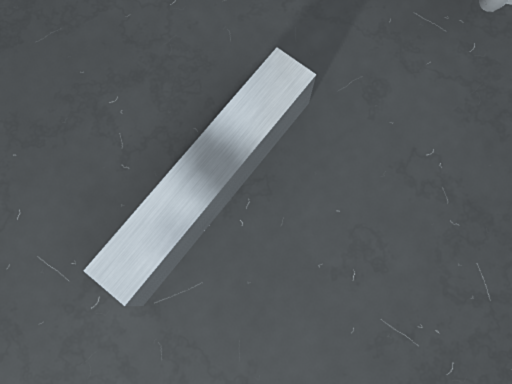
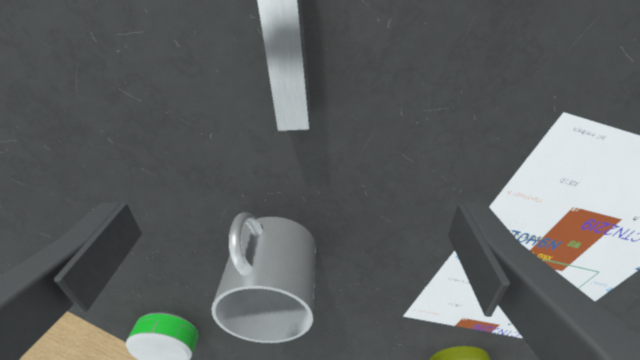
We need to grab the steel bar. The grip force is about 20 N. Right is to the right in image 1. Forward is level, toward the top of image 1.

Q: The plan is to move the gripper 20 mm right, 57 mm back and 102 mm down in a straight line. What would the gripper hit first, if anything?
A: Nothing
